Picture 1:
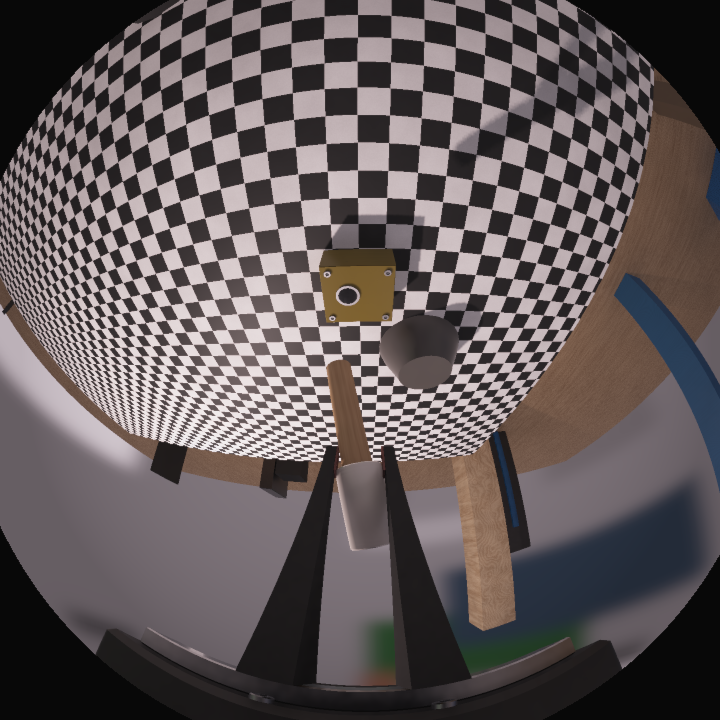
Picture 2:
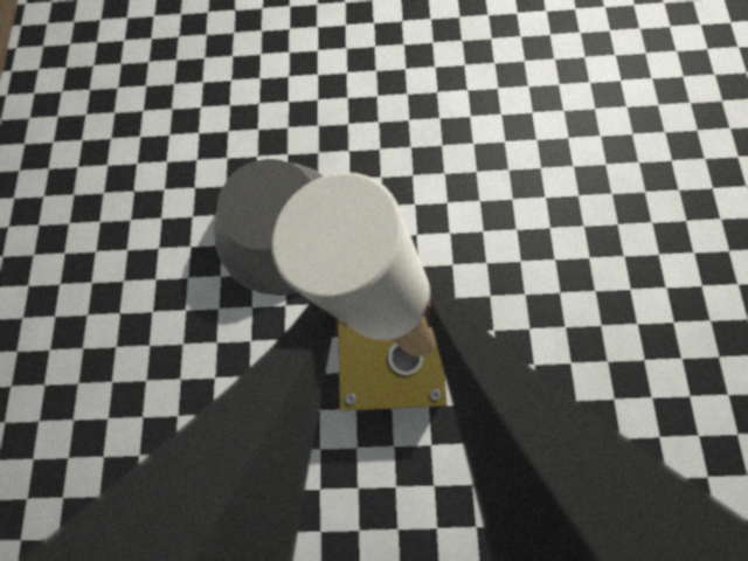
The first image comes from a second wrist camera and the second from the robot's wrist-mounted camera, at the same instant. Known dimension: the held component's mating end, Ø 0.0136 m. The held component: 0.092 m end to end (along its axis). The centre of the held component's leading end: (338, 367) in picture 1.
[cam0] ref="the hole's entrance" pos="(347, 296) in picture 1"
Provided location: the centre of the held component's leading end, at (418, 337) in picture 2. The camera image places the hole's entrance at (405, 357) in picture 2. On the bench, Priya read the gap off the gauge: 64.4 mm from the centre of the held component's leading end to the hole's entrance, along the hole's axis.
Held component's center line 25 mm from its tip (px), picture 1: (345, 407)
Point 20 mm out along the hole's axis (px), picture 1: (346, 313)
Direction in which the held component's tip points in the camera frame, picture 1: [-0.21, -0.77, 0.61]
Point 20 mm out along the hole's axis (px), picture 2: (407, 353)
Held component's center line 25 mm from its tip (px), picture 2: (407, 322)
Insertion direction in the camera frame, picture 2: [0.05, 0.25, 0.97]
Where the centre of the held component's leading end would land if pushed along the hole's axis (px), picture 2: (411, 352)
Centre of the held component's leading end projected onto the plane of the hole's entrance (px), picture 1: (344, 298)
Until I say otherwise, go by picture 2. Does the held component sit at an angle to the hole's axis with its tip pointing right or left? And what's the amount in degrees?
11° right
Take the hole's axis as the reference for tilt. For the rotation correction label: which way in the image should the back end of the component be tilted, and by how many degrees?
Right, 11°
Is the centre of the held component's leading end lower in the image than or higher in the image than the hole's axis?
Higher
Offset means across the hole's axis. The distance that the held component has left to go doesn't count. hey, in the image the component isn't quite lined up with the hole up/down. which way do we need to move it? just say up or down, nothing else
down
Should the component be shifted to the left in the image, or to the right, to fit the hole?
It should be shifted to the left.
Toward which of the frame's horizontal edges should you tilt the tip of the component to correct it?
Toward the top edge
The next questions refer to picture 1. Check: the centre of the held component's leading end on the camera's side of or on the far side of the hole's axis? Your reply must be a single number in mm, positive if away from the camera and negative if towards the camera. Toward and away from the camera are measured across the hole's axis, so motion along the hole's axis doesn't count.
2.4
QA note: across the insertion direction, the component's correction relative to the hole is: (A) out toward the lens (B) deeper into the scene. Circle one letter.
A
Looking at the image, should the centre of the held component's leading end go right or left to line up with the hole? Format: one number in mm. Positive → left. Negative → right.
-2.6
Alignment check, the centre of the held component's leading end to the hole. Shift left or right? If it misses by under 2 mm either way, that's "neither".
Right
